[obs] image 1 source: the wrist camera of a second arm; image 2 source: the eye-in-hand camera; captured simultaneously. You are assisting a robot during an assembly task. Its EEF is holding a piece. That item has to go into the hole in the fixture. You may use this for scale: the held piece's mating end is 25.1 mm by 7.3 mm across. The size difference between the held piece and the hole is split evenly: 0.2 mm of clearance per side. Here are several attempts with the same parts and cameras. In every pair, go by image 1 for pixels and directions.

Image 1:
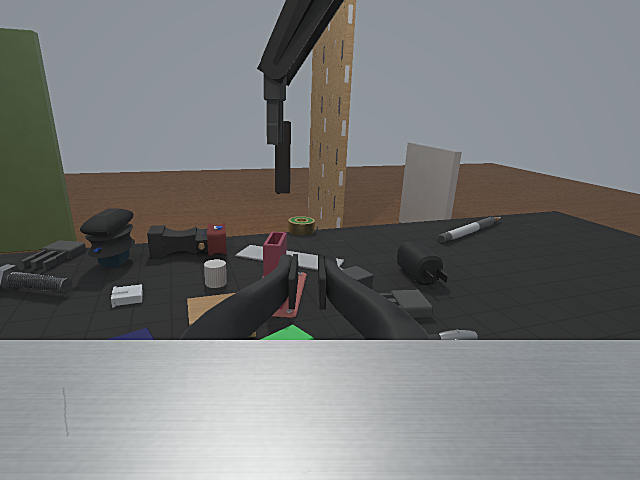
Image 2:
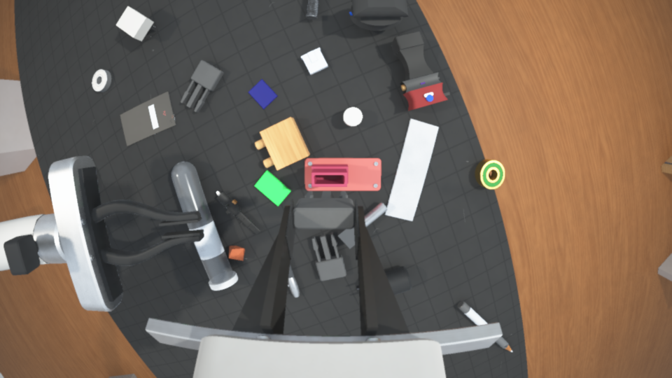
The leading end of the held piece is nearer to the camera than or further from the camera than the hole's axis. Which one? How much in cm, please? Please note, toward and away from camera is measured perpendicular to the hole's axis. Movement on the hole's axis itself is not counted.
0.00 cm

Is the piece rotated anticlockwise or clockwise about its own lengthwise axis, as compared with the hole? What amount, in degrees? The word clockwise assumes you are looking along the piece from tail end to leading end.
0°

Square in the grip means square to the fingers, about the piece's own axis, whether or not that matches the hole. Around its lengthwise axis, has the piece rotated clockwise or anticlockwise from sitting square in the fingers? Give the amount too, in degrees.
0°

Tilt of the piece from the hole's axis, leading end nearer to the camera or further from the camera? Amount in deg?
0°

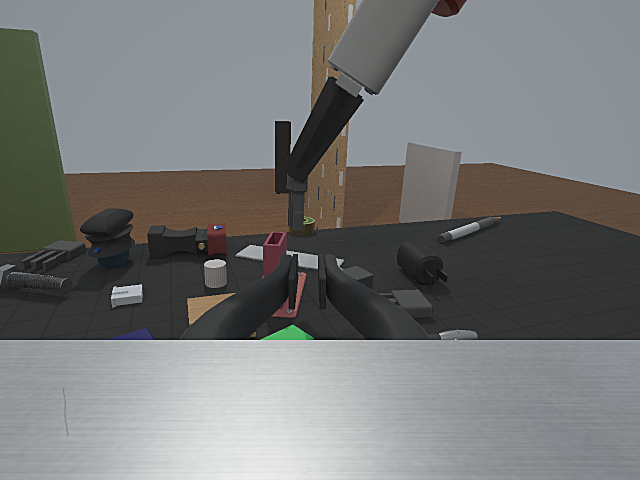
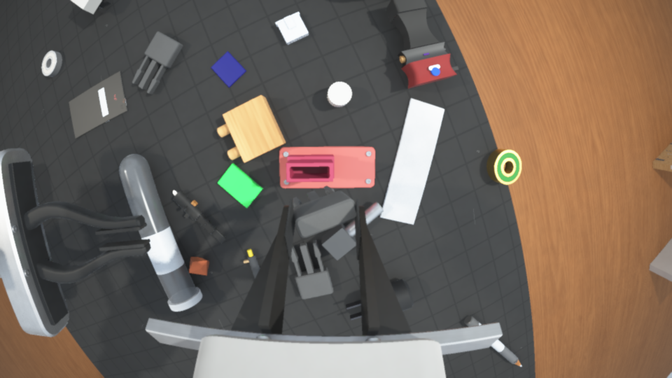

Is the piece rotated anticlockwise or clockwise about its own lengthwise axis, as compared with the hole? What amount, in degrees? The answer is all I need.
18° anticlockwise

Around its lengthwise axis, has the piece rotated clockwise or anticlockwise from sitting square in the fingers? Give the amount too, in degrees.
18° anticlockwise

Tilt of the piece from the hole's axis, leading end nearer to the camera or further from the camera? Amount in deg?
9° nearer
